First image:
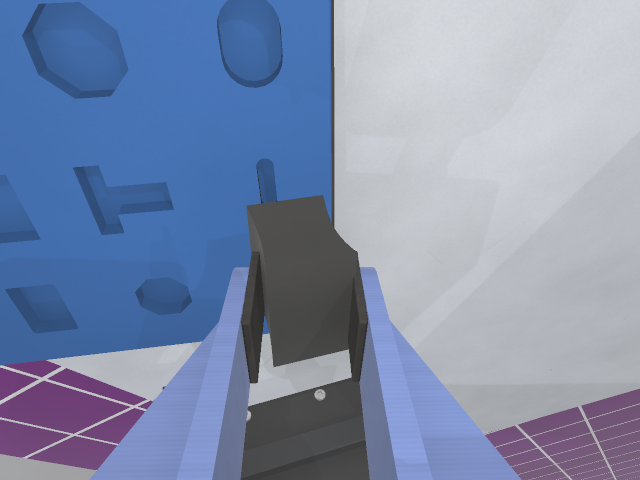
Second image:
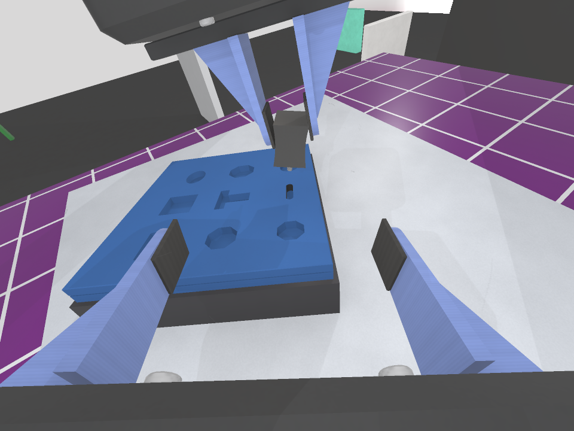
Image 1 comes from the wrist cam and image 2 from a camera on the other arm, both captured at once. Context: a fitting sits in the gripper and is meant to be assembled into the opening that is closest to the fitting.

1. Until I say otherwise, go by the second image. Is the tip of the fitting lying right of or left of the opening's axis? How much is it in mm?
Right, 2 mm

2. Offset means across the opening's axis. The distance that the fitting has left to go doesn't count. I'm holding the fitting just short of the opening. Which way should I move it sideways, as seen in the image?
Left.

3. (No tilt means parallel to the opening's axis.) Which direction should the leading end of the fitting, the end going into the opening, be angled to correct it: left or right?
right

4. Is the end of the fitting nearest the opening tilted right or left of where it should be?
left

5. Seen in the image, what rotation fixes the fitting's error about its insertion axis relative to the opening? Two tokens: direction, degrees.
anticlockwise 2

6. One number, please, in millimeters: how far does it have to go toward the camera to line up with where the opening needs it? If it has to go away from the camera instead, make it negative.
-3 mm

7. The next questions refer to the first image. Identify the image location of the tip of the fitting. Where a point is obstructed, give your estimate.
(282, 235)

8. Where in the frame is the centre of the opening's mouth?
(267, 187)

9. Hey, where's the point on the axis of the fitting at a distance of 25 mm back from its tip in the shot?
(310, 307)

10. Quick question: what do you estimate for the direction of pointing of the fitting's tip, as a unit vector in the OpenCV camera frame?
[-0.29, -0.58, 0.76]

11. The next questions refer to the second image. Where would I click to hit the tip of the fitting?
(289, 165)

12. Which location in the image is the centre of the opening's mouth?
(289, 191)

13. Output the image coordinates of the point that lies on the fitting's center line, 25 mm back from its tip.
(291, 121)

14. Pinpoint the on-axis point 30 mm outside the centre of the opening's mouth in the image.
(282, 146)

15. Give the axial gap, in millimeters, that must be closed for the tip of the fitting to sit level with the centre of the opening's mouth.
19 mm

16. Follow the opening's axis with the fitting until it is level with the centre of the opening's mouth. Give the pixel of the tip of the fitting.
(293, 193)

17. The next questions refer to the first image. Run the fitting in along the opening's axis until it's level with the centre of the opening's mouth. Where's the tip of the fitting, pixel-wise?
(277, 195)

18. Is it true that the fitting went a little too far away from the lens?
Yes

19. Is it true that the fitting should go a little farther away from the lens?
No
